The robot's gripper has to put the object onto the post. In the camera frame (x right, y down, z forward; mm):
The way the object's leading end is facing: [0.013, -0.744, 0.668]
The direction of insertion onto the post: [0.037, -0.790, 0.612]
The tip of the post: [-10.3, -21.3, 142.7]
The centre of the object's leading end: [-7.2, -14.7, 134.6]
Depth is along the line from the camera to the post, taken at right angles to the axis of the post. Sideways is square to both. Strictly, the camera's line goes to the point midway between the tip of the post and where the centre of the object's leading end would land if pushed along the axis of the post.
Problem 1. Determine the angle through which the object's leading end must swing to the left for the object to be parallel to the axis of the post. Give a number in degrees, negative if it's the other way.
-1
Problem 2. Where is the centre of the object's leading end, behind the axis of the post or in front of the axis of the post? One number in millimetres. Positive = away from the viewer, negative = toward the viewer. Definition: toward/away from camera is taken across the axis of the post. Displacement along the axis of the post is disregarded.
-2.9
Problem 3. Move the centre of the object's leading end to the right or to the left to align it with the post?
Left
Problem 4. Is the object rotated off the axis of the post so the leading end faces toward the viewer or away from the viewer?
Away
